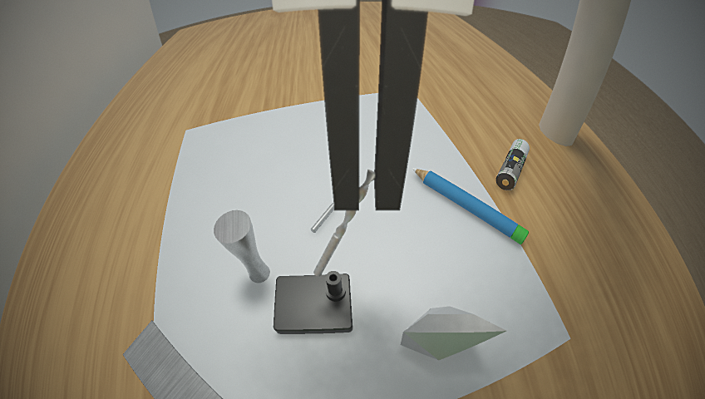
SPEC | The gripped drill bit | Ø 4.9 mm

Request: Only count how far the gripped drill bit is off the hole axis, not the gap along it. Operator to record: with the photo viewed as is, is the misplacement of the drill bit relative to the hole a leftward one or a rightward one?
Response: Leftward

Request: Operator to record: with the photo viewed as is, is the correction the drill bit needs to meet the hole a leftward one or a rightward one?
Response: Rightward

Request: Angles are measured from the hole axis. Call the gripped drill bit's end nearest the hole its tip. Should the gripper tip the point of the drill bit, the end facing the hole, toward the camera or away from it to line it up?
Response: Away from it

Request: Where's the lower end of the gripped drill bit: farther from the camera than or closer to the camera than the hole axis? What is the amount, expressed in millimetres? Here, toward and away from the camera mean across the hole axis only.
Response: Closer, 1.5 mm

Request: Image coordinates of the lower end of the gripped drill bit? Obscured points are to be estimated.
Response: (317, 273)

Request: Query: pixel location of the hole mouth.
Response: (333, 277)

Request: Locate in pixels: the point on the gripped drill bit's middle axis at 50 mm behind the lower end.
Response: (352, 208)

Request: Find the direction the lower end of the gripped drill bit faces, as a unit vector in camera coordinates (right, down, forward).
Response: [-0.42, 0.75, 0.51]

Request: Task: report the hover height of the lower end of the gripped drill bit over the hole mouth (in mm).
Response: 12.9 mm

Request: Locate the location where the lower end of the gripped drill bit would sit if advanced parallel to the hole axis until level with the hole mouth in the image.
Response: (319, 282)

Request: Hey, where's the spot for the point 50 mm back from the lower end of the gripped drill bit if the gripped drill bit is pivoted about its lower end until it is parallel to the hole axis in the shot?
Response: (304, 222)

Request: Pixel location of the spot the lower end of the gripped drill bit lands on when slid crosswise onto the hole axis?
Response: (331, 268)
